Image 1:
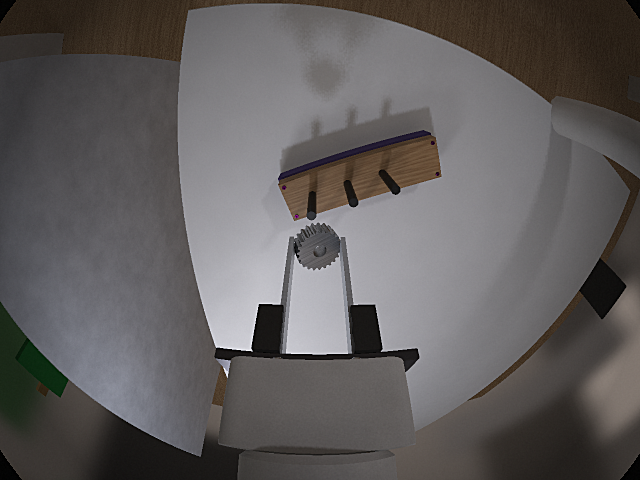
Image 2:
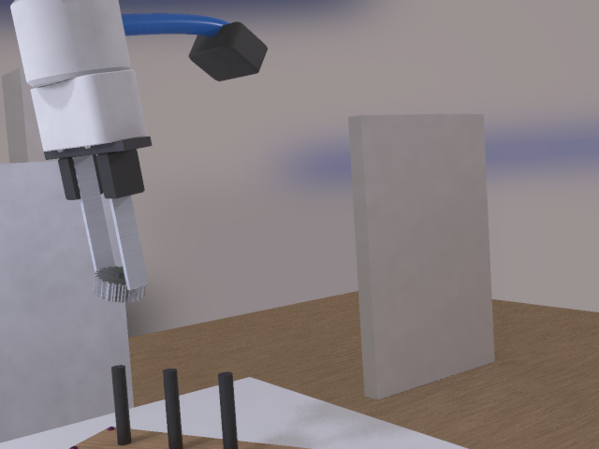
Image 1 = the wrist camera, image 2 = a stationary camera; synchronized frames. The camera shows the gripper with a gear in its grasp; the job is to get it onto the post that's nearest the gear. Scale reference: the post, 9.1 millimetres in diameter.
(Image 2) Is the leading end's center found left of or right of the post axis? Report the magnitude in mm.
Right, 4.7 mm

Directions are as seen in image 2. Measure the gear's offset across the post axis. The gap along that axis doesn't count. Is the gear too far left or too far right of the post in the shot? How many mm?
Right, 4.7 mm

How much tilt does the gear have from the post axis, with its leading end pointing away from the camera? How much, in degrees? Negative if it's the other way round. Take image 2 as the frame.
+15

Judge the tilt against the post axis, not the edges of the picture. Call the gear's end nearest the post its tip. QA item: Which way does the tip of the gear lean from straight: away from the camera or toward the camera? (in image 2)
The tip leans 15° away from the camera.

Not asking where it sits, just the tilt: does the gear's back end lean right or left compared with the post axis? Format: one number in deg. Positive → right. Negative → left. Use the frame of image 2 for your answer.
+9

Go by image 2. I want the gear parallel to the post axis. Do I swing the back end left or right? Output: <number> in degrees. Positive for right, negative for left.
-9

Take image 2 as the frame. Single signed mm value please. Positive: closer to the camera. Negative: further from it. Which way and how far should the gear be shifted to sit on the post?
-1.5
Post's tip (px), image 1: (311, 215)
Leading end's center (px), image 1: (314, 242)
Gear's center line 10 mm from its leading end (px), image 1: (319, 249)
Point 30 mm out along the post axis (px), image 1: (310, 232)
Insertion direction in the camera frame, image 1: [-0.01, -0.53, 0.85]
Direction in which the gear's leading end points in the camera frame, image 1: [-0.31, -0.50, 0.81]
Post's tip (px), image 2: (118, 366)
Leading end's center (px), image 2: (119, 292)
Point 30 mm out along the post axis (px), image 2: (114, 322)
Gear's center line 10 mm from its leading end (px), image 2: (120, 278)
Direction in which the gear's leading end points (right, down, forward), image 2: [-0.16, 0.95, 0.28]
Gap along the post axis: 49.3 mm
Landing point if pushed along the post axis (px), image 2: (125, 366)
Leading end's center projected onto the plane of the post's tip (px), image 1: (315, 212)
